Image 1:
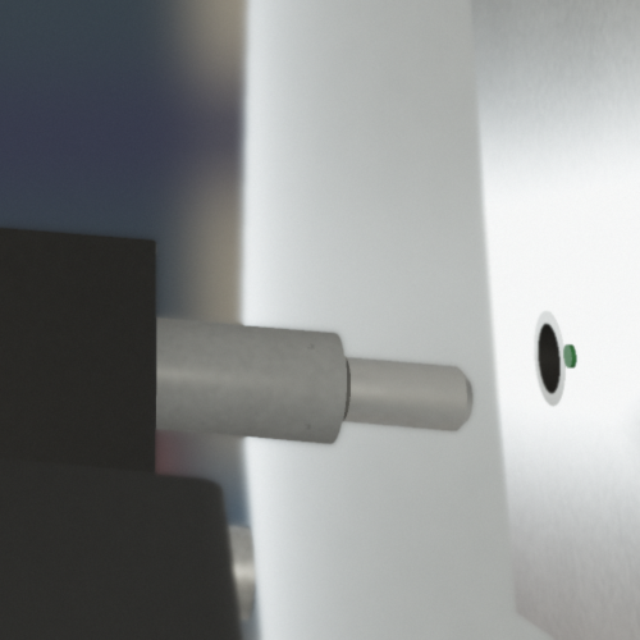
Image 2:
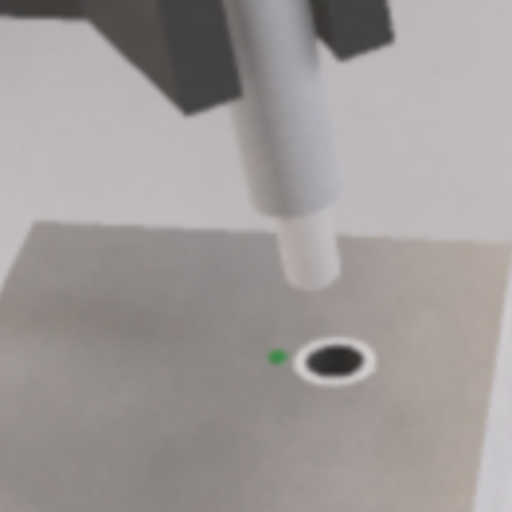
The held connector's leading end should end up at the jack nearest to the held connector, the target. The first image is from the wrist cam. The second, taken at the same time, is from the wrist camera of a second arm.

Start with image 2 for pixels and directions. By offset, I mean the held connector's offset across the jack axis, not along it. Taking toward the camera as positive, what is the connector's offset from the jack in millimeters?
-3.8 mm

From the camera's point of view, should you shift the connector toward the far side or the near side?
The near side

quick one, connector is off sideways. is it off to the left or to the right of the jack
to the left

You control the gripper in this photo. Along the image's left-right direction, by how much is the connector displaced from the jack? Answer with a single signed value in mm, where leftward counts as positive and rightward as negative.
+1.6 mm

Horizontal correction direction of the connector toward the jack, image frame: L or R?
R

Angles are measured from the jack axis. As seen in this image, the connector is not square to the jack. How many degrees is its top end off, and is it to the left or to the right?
7 degrees, to the left

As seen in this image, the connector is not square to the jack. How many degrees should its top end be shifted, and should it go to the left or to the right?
7 degrees, to the right

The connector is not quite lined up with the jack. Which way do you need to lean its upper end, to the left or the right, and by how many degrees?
To the right, 7°

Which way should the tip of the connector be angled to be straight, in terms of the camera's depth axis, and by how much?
Toward the camera, 3°
